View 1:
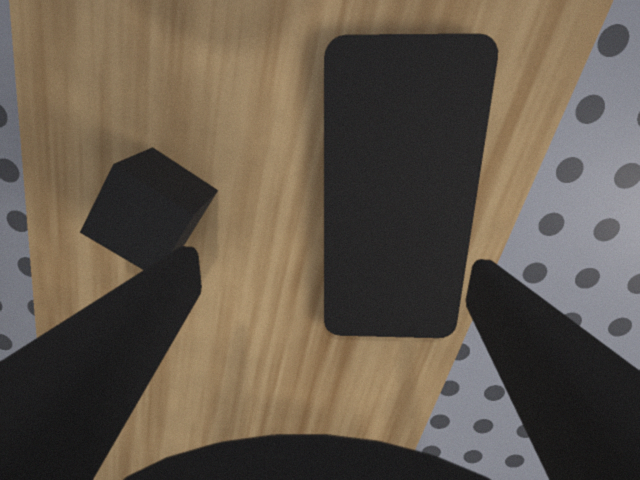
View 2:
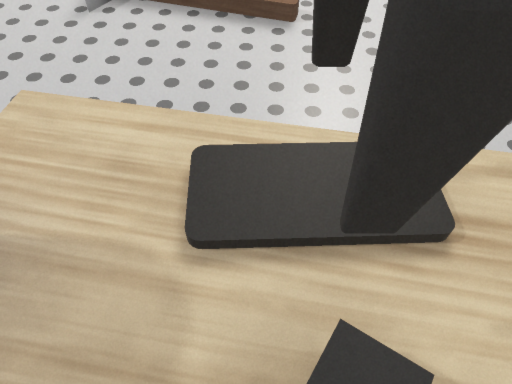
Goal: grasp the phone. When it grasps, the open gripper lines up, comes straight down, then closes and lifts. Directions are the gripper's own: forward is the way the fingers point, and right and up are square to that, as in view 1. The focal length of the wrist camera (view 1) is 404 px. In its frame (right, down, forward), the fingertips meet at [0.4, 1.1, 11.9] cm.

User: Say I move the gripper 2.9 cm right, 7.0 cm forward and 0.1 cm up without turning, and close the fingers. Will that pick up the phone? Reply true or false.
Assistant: true

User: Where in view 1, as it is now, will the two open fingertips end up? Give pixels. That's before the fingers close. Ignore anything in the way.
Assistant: [313, 199] and [490, 206]

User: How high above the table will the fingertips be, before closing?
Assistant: 0.5 cm

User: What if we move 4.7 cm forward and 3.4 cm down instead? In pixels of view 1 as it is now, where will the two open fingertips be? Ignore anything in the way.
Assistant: [242, 289] and [423, 298]

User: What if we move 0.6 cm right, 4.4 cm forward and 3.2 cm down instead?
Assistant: [253, 290] and [439, 299]

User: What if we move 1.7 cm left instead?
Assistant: [144, 268] and [409, 280]

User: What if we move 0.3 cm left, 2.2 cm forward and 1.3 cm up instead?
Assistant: [209, 205] and [447, 214]
